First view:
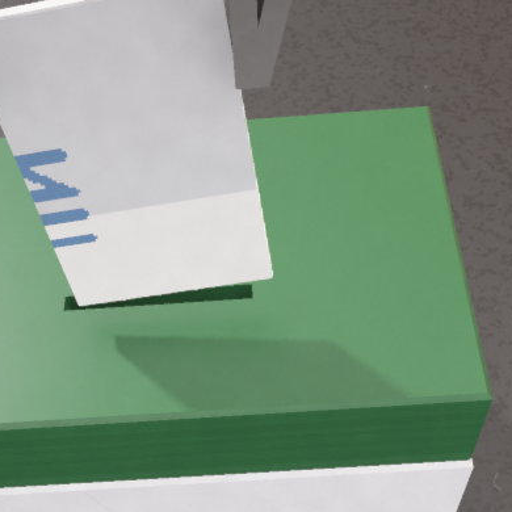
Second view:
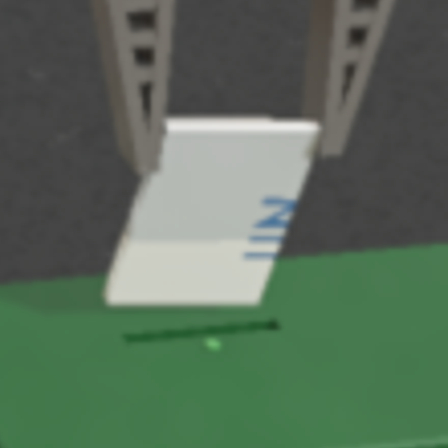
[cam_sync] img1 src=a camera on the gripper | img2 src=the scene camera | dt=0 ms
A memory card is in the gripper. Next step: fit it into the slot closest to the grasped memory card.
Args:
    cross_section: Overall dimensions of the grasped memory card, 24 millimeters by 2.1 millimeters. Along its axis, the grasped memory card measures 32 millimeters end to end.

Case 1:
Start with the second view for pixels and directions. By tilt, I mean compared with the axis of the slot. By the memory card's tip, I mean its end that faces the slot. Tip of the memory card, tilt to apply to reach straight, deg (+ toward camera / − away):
6.3°
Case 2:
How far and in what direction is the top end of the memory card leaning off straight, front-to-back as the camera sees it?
6.3° toward the camera
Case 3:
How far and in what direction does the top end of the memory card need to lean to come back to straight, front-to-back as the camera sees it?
6.3° away from the camera
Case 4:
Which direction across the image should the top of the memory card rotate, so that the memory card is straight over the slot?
Left
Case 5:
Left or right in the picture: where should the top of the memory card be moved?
Left
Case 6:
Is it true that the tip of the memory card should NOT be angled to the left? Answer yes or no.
yes
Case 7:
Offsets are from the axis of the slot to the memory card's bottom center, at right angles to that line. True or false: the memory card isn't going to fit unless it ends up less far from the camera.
True
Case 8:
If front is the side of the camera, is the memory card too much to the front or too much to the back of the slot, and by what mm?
Too much to the back, 1 mm.
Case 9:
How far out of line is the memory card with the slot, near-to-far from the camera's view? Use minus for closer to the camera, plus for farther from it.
+1 mm
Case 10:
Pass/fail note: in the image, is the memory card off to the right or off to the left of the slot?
Off to the left
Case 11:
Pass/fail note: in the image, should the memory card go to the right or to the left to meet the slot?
To the right
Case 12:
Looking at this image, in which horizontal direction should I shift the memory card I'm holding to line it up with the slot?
To the right.
